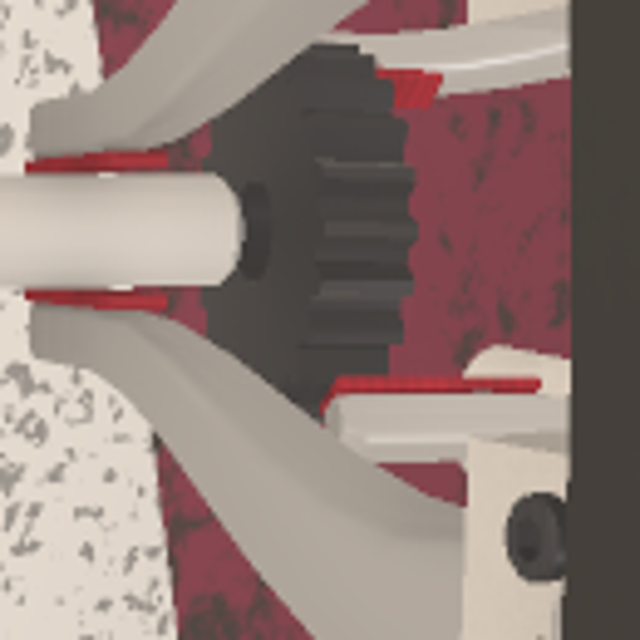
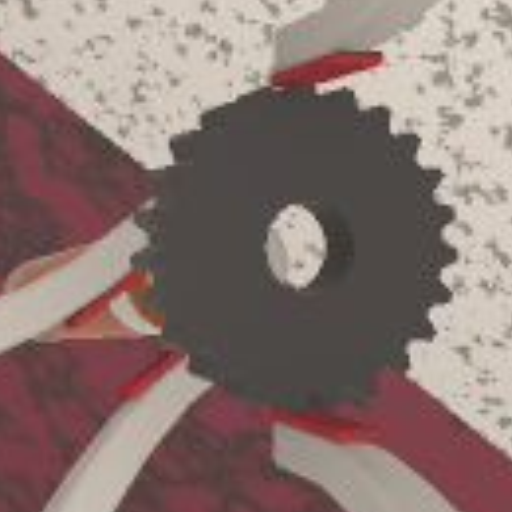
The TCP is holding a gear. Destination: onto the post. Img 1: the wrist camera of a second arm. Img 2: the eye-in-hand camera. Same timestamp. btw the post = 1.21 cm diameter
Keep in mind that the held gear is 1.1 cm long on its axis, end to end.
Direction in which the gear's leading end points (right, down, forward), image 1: [-0.98, -0.02, -0.17]
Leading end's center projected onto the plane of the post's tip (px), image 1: (214, 230)
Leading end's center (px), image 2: (283, 247)
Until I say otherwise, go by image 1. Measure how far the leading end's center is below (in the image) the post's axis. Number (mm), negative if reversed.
0.1
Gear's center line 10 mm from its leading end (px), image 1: (334, 232)
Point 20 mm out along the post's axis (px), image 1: (382, 230)
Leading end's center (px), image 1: (253, 230)
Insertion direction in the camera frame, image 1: [-0.96, 0.00, -0.27]
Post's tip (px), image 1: (225, 230)
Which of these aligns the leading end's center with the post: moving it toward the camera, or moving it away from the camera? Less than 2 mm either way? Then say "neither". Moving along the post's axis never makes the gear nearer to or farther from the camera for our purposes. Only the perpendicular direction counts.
Toward
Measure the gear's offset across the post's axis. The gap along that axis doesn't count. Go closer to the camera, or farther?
Closer.
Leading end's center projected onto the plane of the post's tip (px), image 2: (269, 250)
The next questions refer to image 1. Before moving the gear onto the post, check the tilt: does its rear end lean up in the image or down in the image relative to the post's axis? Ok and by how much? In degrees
Down, 1 deg
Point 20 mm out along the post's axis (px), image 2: (313, 252)
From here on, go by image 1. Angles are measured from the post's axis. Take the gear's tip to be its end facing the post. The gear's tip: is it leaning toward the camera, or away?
away
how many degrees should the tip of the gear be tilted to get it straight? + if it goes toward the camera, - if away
+6°
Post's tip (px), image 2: (253, 262)
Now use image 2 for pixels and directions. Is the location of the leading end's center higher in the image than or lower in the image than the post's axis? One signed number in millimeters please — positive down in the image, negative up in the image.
-1.4
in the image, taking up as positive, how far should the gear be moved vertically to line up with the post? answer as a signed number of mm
-1.4 mm
